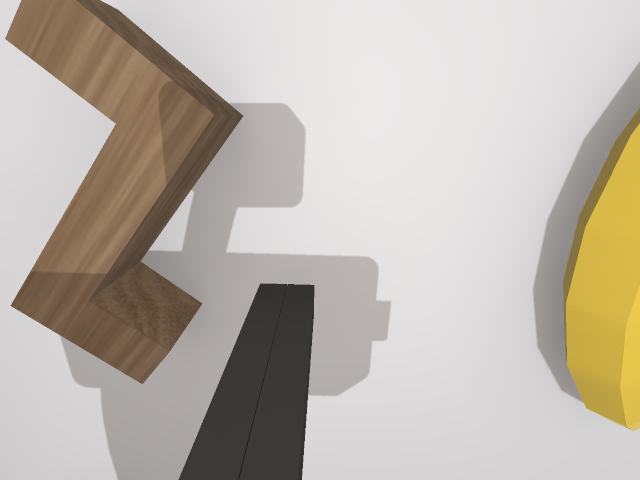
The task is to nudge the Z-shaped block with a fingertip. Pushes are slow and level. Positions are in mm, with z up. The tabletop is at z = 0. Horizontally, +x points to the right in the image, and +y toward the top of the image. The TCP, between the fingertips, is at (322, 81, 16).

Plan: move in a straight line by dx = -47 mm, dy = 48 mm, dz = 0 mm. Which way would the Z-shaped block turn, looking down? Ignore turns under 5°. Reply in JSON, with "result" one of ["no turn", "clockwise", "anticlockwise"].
{"result": "anticlockwise"}
